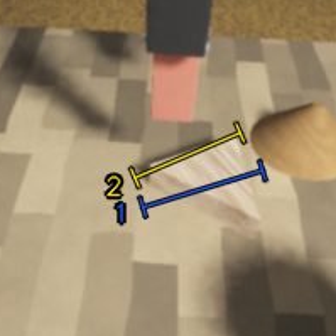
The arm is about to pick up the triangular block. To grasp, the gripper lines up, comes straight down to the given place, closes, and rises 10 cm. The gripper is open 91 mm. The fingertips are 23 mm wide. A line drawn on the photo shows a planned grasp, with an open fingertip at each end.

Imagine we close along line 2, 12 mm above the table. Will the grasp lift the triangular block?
Yes
